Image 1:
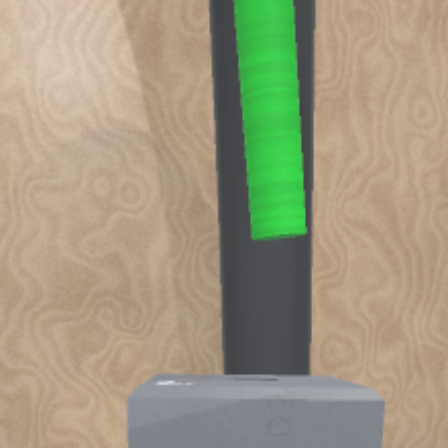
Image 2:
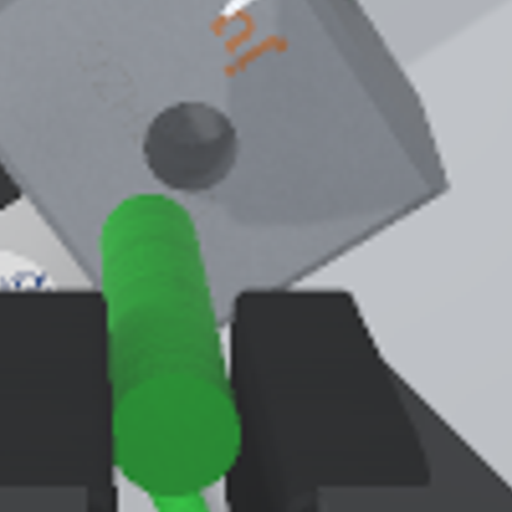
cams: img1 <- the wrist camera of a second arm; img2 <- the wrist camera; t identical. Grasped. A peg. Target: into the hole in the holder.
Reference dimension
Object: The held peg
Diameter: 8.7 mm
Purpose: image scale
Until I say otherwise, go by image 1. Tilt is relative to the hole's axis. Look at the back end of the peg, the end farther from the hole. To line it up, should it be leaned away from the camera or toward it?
Away

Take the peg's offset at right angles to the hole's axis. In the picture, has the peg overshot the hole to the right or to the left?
It has overshot to the right.

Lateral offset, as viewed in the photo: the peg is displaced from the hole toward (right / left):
Right

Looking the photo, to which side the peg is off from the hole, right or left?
Right

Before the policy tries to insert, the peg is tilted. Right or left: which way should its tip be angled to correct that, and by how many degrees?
Left, 6 degrees

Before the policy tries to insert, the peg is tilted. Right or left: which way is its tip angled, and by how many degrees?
Right, 6 degrees

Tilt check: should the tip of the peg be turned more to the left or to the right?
left
